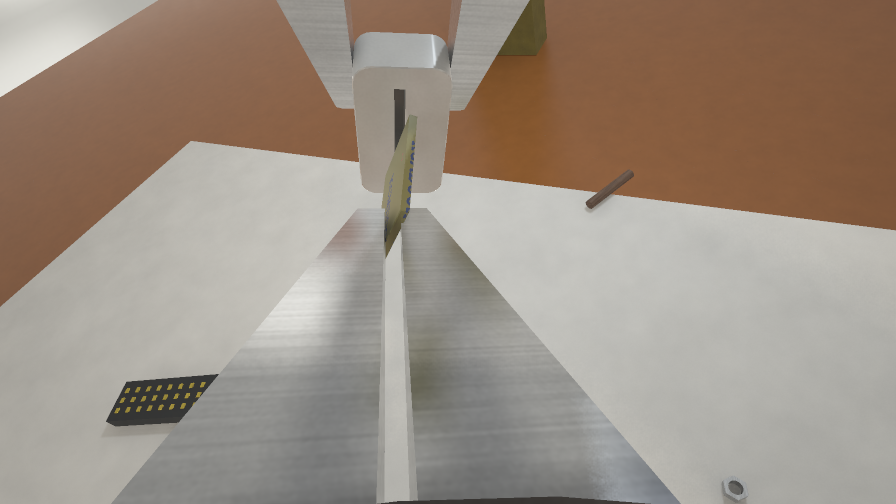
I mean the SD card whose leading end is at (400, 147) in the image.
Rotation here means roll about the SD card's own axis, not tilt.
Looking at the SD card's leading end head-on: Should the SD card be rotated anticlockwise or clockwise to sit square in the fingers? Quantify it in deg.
16° clockwise

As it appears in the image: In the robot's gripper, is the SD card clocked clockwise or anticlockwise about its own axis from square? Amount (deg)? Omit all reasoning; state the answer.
16° clockwise
